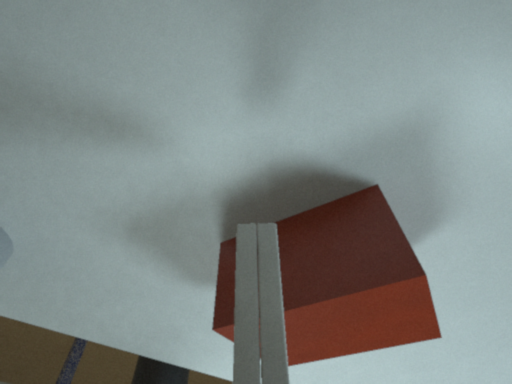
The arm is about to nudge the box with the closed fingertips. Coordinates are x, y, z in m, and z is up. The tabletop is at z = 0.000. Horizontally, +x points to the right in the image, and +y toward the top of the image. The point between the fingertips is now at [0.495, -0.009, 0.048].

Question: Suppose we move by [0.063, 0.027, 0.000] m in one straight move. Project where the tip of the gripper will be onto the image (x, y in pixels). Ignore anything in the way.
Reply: [433, 180]

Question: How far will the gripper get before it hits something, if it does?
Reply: All the way

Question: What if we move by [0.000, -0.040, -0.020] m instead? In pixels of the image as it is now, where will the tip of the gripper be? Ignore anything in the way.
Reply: [255, 248]

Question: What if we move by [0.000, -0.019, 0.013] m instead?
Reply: [257, 282]

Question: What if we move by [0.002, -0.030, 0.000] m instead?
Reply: [260, 270]

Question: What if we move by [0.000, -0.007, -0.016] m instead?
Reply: [256, 215]

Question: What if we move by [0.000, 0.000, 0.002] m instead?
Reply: [256, 234]

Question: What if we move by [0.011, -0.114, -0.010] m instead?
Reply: [270, 321]
